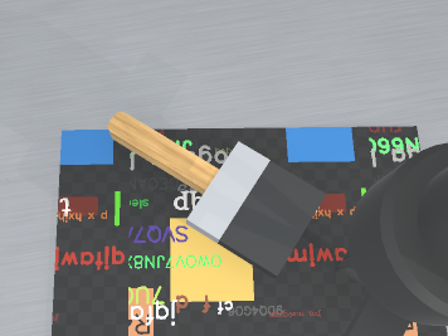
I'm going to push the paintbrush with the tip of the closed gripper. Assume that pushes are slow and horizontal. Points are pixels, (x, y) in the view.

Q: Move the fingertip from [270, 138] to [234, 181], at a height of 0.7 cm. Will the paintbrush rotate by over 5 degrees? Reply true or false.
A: false
